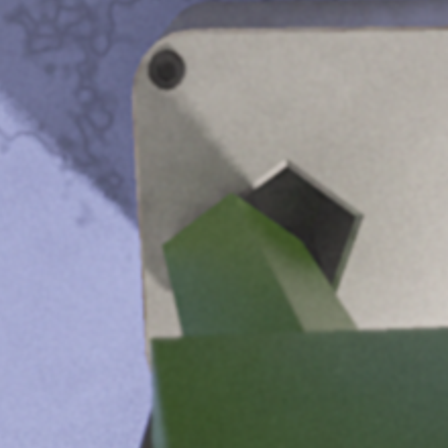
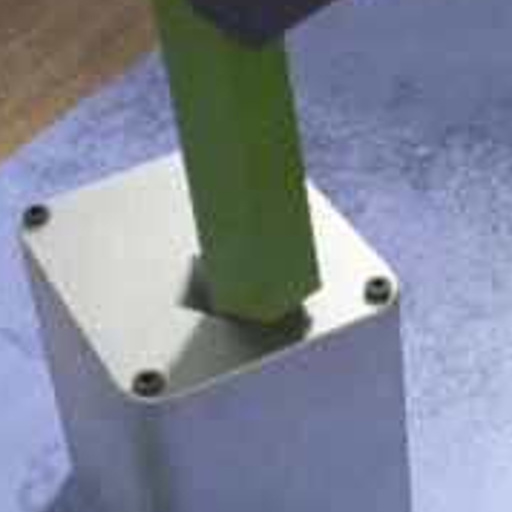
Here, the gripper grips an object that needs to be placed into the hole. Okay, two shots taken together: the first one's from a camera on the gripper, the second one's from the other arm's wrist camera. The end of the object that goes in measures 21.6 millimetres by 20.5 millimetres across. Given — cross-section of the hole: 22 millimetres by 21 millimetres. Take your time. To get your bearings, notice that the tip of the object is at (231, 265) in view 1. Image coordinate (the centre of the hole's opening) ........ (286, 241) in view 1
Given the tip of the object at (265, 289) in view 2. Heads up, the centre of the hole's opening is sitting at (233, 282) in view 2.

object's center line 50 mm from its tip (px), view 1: (279, 379)
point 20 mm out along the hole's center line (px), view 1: (291, 276)
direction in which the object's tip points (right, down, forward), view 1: [-0.12, -0.41, 0.90]
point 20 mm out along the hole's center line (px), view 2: (223, 202)
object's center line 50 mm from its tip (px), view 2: (225, 58)
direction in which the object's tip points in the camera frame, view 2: [0.12, 0.86, 0.49]
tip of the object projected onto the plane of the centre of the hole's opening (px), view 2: (266, 301)
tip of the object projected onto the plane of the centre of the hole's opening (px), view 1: (231, 259)
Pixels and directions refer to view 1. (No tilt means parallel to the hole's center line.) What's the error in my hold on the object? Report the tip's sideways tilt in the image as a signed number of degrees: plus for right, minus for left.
-7°
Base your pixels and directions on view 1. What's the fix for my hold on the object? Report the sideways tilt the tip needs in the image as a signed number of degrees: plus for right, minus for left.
7°
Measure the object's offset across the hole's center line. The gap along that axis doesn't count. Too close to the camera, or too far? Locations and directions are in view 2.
Too close.
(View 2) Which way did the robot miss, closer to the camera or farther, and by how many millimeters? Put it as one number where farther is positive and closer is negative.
-6.9 mm
